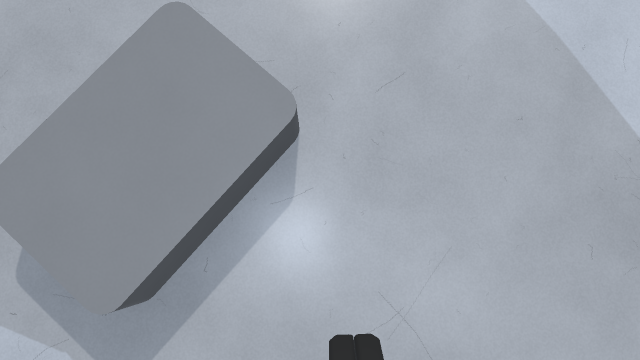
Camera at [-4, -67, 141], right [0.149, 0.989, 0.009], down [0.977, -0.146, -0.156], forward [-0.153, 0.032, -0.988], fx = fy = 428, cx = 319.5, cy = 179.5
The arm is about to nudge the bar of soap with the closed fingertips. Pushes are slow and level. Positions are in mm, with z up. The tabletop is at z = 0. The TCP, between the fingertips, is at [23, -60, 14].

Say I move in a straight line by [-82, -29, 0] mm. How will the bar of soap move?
It slides, and turns counterclockwise by about 35° (seen from above).

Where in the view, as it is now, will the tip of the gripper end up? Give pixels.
[220, 82]

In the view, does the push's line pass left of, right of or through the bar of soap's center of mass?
Right of it
